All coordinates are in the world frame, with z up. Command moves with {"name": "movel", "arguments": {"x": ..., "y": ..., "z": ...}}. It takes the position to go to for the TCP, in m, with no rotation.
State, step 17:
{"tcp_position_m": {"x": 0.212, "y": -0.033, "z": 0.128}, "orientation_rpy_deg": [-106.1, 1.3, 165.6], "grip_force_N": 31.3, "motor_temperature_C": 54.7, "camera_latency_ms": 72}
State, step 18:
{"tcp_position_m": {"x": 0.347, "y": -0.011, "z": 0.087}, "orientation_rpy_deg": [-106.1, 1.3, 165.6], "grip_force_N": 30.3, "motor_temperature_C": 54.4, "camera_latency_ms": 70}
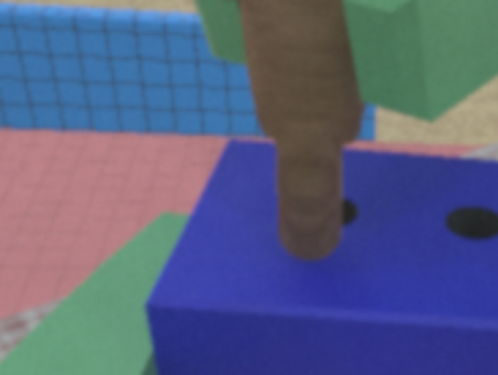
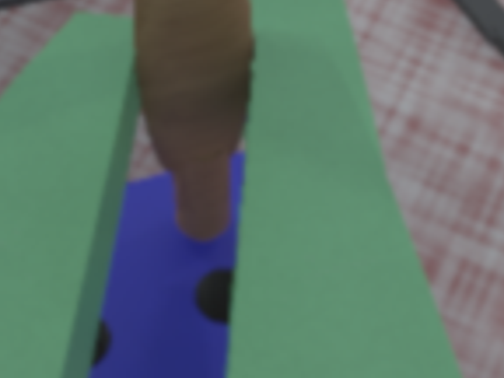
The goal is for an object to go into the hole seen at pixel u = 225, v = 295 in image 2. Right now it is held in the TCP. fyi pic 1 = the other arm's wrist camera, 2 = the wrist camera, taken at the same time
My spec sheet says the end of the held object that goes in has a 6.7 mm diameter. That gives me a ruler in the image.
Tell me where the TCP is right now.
{"x": 0.347, "y": -0.011, "z": 0.087}
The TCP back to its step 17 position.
{"name": "movel", "arguments": {"x": 0.212, "y": -0.033, "z": 0.128}}
